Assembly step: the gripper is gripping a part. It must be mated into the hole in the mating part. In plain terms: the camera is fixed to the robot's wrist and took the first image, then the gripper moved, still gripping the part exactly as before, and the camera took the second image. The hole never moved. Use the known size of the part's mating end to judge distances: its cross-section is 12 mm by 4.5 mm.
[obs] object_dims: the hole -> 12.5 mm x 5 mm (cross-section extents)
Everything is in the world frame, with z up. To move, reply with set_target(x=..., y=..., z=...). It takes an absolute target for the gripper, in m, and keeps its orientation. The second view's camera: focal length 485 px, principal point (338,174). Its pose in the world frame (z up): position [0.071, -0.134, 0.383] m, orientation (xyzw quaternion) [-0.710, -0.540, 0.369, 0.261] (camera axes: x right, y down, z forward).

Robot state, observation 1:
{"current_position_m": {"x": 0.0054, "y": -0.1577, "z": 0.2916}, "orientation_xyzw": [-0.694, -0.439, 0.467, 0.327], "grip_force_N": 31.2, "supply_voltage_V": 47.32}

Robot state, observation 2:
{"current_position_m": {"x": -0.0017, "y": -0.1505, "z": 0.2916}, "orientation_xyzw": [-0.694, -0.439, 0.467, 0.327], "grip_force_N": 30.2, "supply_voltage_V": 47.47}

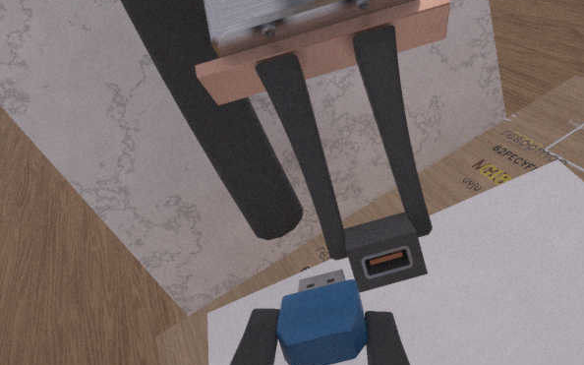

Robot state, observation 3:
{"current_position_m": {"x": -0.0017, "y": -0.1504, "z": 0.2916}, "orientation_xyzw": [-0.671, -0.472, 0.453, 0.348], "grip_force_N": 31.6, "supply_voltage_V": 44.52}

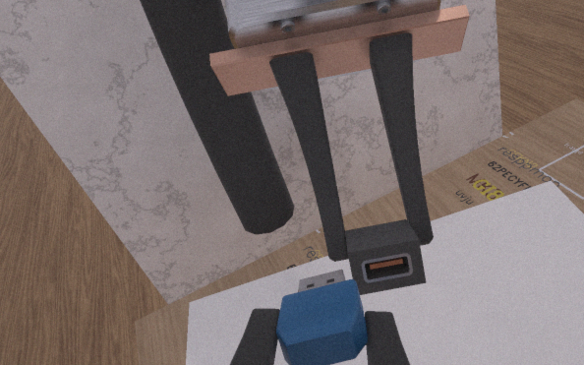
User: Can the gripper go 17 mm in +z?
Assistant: set_target(x=-0.0017, y=-0.1504, z=0.3086)

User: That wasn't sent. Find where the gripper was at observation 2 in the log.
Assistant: {"x": -0.0017, "y": -0.1505, "z": 0.2916}
